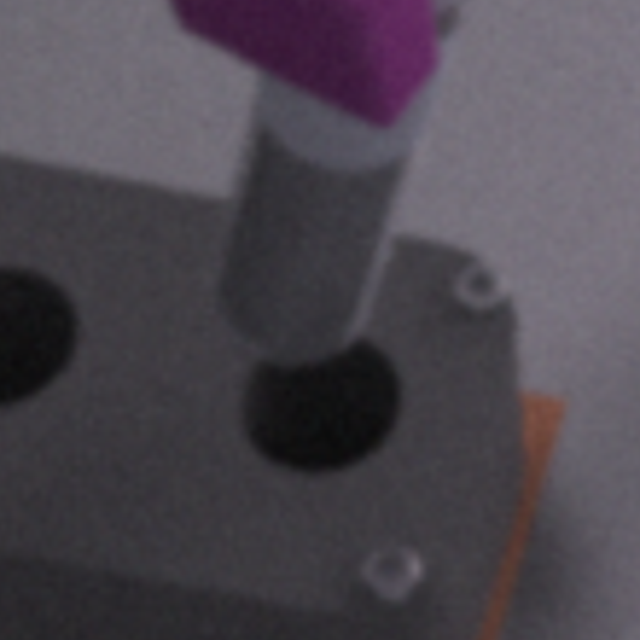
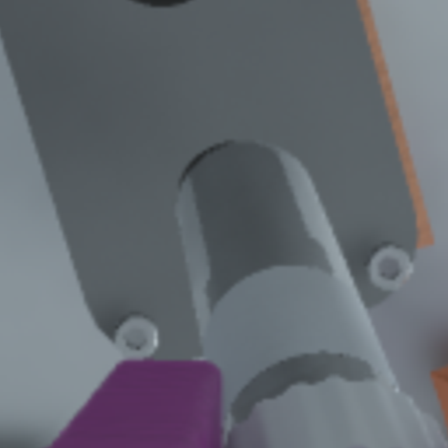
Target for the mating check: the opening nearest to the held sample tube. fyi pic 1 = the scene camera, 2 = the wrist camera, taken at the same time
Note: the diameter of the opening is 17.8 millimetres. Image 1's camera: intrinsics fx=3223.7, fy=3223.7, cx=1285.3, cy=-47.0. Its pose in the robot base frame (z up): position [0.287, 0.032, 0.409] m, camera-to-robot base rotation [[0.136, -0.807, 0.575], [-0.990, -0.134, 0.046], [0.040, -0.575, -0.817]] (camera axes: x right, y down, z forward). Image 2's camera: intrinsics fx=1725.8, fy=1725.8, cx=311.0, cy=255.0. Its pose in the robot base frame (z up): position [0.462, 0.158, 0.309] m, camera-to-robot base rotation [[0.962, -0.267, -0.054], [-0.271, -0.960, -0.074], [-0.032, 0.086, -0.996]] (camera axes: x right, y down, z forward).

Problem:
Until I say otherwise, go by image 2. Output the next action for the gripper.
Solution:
Swing the held sample tube's rear end 8° left and 10° up in the image, pivoting on its tip. Move the held sample tube 1.6 mm left and 3.6 mm down in the image. Then slide it straight in.
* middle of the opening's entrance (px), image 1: [321, 401]
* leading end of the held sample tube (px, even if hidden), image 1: [287, 299]
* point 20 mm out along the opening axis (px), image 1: [306, 320]
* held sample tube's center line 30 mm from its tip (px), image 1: [328, 156]
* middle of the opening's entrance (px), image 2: [239, 205]
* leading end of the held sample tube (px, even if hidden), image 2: [246, 204]
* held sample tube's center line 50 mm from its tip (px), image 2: [298, 379]
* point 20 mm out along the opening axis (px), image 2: [233, 234]
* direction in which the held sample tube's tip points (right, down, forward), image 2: [-0.14, -0.37, 0.92]
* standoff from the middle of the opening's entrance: 18.9 mm
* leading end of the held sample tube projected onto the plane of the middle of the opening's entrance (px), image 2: [250, 179]
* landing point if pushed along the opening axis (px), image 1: [301, 377]
